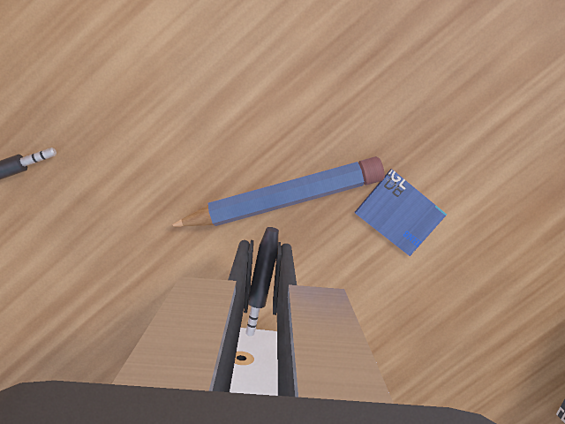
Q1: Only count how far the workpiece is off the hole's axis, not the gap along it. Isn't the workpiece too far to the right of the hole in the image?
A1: Yes
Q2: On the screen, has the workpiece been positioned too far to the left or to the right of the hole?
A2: It has been positioned too far to the right.
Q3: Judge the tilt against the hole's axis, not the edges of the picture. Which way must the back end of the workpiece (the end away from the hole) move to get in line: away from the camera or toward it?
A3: Away from the camera
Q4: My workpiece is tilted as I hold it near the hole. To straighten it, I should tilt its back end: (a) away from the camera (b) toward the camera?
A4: a
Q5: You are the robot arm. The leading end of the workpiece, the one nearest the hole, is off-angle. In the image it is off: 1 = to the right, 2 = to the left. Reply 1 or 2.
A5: 2
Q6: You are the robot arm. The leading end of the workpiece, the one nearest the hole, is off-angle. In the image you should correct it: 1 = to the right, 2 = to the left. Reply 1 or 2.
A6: 1
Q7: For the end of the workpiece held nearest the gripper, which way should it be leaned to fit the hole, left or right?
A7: left
